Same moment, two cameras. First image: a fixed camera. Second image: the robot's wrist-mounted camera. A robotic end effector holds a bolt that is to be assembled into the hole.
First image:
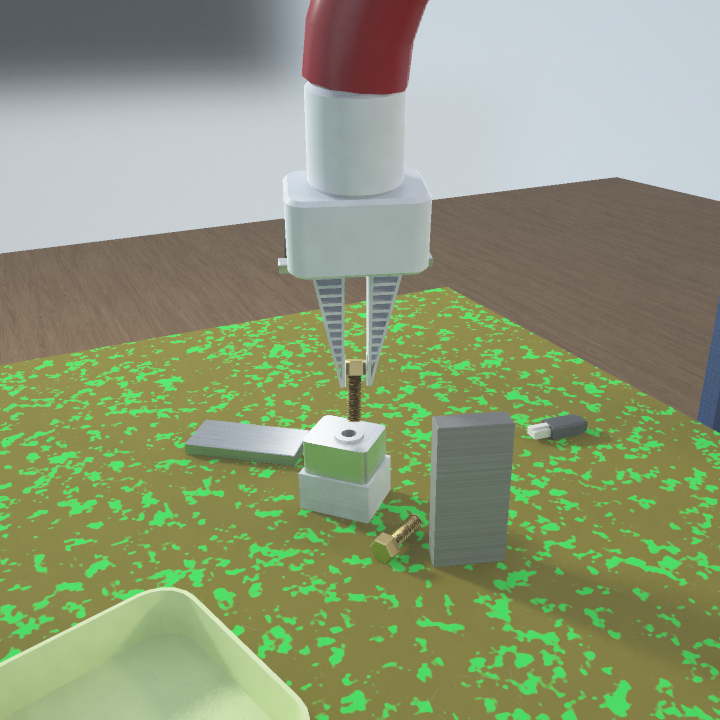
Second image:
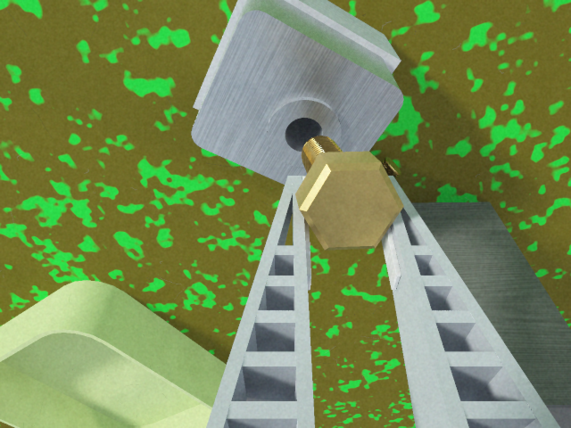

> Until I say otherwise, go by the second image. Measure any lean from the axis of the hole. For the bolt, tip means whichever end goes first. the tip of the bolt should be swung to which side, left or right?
right
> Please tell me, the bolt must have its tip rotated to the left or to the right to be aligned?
To the right.
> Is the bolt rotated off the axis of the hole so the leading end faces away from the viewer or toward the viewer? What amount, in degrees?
Away, 16.4 degrees
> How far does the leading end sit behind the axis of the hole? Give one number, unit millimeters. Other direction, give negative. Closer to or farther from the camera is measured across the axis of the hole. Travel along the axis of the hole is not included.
1
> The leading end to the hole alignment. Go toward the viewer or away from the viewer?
Toward
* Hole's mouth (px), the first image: (348, 433)
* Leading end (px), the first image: (354, 421)
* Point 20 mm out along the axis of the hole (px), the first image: (348, 407)
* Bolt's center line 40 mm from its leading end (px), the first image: (355, 362)
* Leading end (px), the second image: (319, 154)
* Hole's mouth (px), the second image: (304, 135)
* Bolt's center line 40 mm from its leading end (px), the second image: (351, 206)
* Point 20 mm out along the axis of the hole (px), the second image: (306, 174)
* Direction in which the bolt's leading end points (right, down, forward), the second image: [-0.06, -0.36, 0.93]
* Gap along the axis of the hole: 9 mm
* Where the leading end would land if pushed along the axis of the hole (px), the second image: (317, 136)
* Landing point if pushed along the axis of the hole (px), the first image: (354, 433)
